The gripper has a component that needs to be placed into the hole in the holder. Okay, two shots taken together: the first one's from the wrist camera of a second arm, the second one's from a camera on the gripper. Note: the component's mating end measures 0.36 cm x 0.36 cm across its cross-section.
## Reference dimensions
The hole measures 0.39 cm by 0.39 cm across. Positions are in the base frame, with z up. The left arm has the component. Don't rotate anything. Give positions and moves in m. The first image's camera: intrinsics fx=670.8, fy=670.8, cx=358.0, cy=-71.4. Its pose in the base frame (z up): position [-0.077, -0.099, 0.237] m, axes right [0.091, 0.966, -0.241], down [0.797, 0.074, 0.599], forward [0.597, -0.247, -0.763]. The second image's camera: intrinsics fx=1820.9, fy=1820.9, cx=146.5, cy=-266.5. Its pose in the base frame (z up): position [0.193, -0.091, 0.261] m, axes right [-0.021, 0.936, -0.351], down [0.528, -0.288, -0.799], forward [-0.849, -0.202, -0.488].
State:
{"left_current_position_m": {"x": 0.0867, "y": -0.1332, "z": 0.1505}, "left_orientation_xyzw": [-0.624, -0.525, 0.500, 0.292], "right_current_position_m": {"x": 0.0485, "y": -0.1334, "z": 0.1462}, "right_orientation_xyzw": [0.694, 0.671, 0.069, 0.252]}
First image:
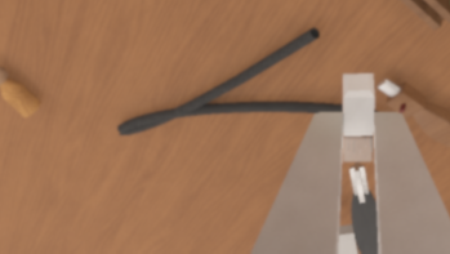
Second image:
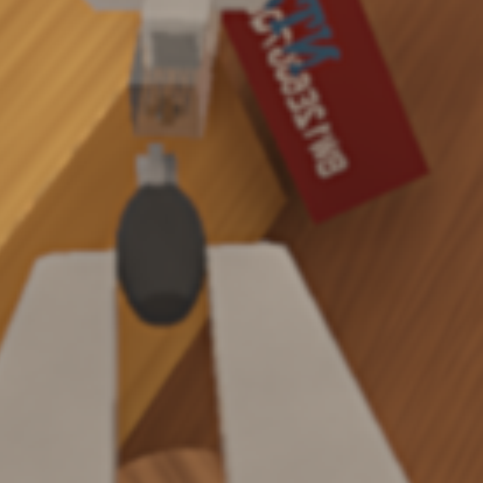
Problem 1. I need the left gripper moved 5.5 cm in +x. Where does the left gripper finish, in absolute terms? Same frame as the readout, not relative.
{"x": 0.1417, "y": -0.1332, "z": 0.1505}

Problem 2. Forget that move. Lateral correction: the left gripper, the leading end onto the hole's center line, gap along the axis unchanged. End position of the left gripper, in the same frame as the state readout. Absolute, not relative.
{"x": 0.0867, "y": -0.1332, "z": 0.1505}
